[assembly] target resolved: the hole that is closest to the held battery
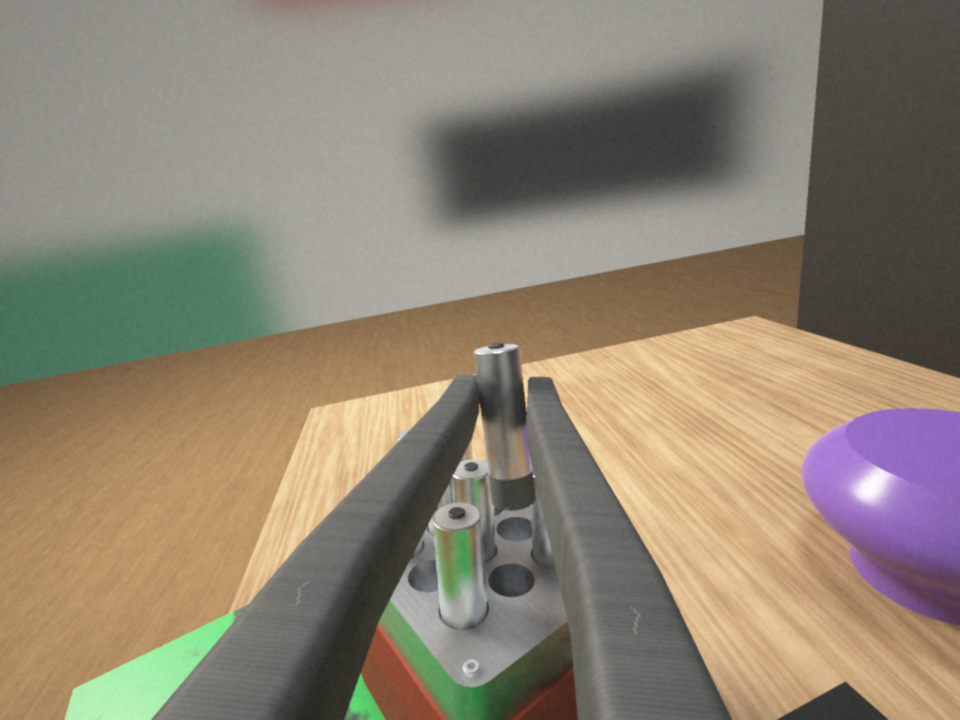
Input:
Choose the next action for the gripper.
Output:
Swing the held battery's back end 4° right and 6° towards the camera, pivoting on its tip. Shift the held battery 0.0017 m left and 0.0028 m towards the camera. Then push it straight in.
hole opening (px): (511,579)
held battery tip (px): (513,500)
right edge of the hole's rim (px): (534,579)
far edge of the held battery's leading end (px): (513,491)
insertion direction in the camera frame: [0.05, 0.96, 0.27]
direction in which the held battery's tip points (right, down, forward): [0.12, 0.98, 0.16]
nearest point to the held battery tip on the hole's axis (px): (508,505)
